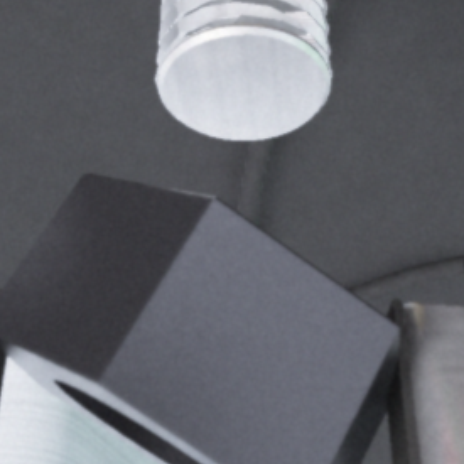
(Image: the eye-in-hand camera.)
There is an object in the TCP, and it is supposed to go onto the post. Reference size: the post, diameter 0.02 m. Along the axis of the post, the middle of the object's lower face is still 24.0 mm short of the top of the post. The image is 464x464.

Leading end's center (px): (245, 282)
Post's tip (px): (244, 90)
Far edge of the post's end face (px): (244, 140)
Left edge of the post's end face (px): (162, 91)
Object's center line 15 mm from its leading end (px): (162, 422)
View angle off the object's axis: 75°
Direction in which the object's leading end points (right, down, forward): [0.50, -0.77, 0.39]
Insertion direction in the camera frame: [0.01, -0.78, 0.63]
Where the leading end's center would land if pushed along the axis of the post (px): (244, 90)
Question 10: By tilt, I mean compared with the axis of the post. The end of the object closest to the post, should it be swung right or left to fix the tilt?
It should be swung left.
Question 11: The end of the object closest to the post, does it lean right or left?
It leans right.
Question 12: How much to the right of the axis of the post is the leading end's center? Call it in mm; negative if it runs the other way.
0.0
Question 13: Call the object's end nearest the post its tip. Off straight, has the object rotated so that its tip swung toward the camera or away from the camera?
Toward the camera
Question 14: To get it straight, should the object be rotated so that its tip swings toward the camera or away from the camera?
Away from the camera
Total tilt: 32°
